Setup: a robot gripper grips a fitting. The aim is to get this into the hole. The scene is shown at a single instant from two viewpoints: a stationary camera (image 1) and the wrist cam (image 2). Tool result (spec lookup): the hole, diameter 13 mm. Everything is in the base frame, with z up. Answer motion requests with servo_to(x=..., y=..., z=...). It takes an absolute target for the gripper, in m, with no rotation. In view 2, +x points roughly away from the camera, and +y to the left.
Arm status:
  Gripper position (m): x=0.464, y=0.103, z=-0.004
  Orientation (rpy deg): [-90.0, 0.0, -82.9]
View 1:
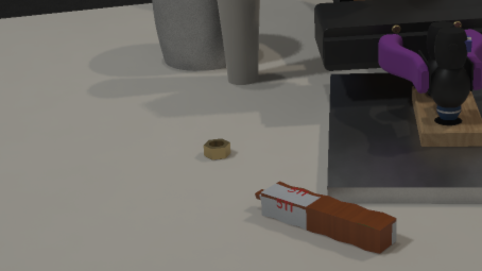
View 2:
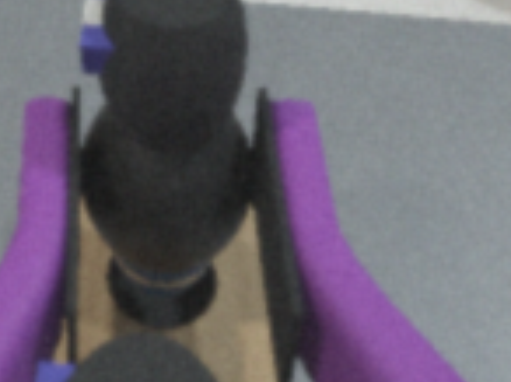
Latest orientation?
[-90.0, 0.0, -82.9]
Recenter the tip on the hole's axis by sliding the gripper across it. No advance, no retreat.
servo_to(x=0.464, y=0.103, z=-0.004)
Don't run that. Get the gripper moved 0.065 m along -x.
servo_to(x=0.399, y=0.103, z=-0.004)
